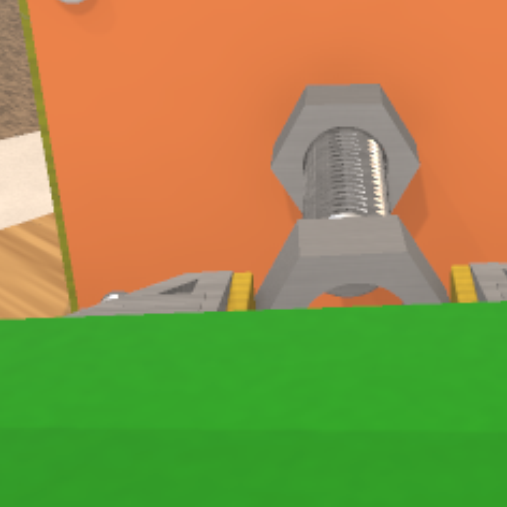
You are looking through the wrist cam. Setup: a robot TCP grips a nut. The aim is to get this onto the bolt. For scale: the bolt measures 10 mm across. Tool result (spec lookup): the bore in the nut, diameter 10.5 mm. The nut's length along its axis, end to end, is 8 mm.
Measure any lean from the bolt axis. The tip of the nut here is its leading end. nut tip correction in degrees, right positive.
3

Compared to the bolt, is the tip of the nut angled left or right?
Left.
